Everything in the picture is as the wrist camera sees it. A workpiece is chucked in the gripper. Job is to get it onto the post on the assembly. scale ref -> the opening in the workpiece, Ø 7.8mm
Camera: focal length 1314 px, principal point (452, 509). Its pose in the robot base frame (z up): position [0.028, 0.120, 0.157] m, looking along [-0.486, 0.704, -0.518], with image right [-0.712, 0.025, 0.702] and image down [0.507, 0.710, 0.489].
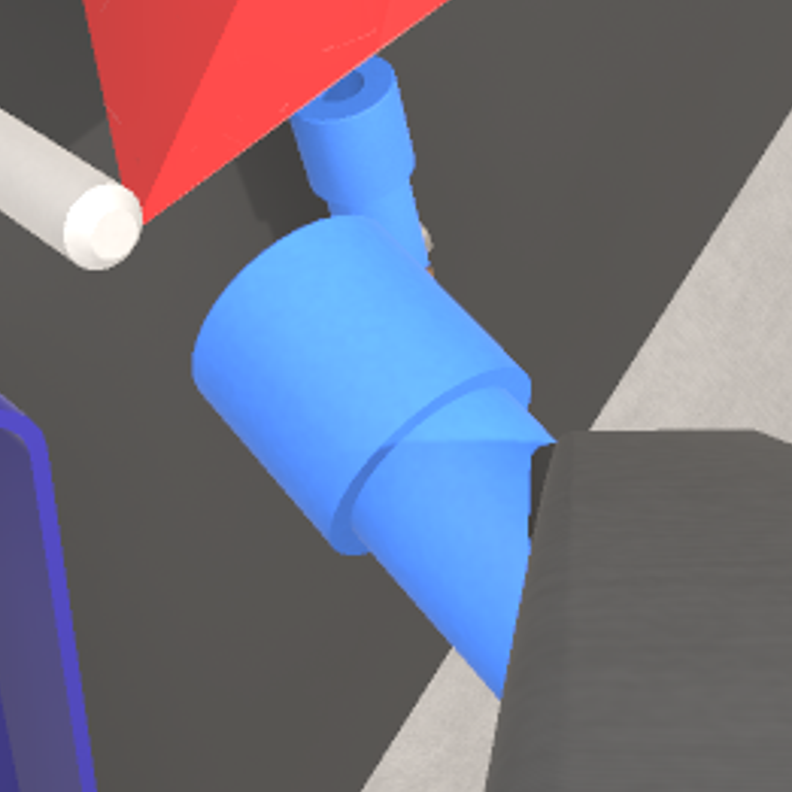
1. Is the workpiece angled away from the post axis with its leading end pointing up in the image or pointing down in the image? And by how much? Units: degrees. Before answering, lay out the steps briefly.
Leading end at (292, 310)
20 mm back along its center line: (478, 513)
If it were straight, that would be at (500, 444)
The difference has a component of 70.9 px down in the image
At about 15.88 px/mm, that's 70.9 / 15.88 = 4.5 mm
Its tail end leans asin(4.5 / 20) = 13° that way, so its leading end points up in the image
=> Up, 13 degrees
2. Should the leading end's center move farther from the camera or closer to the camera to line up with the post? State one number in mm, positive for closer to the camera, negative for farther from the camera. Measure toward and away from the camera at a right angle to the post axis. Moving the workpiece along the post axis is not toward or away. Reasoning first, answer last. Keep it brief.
Leading end at (292, 310), post at (114, 234)
Gap along the axis ≈ 23.3 mm
Pushed straight on, it lands at (102, 189)
Its miss has a component of 34.3 px closer to the camera
Scale that way ≈ 10.17 px/mm
Offset = 34.3 / 10.17 = 3.4 mm
=> -3.4
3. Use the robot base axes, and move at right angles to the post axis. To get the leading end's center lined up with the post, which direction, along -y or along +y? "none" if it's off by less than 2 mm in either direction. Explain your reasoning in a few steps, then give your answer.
Move down in the image ≈ 2.5 mm, along [0.79, 0.61, 0.00]
Move farther from the camera ≈ 3.4 mm, along [-0.61, 0.79, 0.00]
y: 2.5 × 0.61 + 3.4 × 0.79 = 4.2 mm
=> +y
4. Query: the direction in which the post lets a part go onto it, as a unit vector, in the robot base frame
[0.00, 0.00, -1.00]
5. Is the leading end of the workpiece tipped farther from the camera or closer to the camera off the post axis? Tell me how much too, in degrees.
Closer, 11 degrees
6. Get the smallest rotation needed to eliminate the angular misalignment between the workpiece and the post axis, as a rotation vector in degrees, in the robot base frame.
[17, -3, 0]
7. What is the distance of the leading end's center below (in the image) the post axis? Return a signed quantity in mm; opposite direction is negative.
-2.5
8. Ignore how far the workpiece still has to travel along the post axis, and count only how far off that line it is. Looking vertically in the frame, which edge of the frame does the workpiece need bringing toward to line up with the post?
The bottom edge
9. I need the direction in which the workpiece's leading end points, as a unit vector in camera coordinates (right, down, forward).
[-0.64, -0.70, 0.32]
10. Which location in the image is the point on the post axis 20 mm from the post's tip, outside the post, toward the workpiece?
(270, 339)
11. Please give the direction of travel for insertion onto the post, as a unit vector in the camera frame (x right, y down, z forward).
[-0.70, -0.49, 0.52]
